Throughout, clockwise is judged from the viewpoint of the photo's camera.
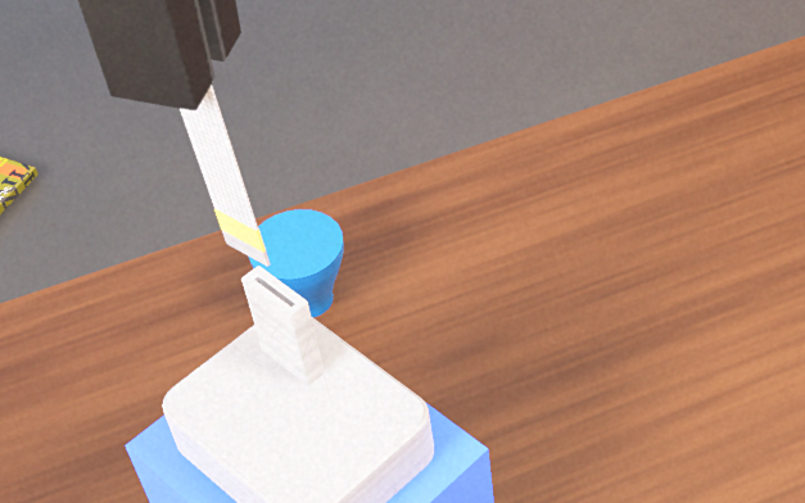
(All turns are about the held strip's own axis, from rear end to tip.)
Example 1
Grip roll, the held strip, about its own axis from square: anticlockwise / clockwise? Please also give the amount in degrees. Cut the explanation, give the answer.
Clockwise, 21.7°

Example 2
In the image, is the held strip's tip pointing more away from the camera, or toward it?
Away
